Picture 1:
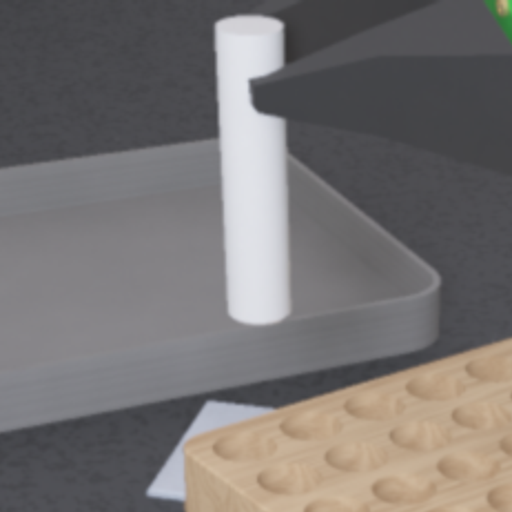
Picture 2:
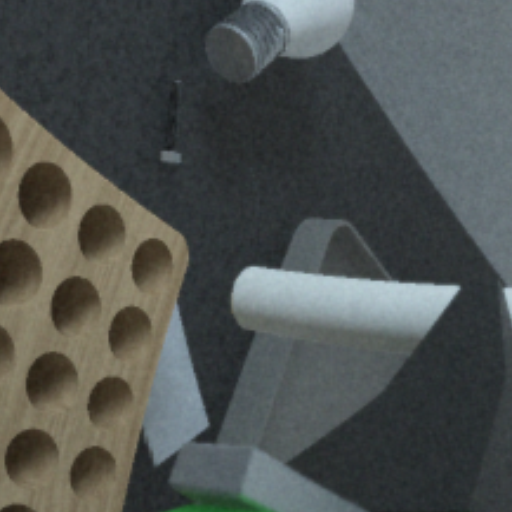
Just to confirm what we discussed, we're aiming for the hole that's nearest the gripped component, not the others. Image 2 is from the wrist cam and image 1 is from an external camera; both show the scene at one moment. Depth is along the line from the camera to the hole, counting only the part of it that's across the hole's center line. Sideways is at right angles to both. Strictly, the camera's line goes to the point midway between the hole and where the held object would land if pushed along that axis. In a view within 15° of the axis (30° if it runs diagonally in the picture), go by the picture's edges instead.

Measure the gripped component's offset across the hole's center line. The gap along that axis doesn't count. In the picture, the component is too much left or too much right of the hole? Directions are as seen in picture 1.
Too much right
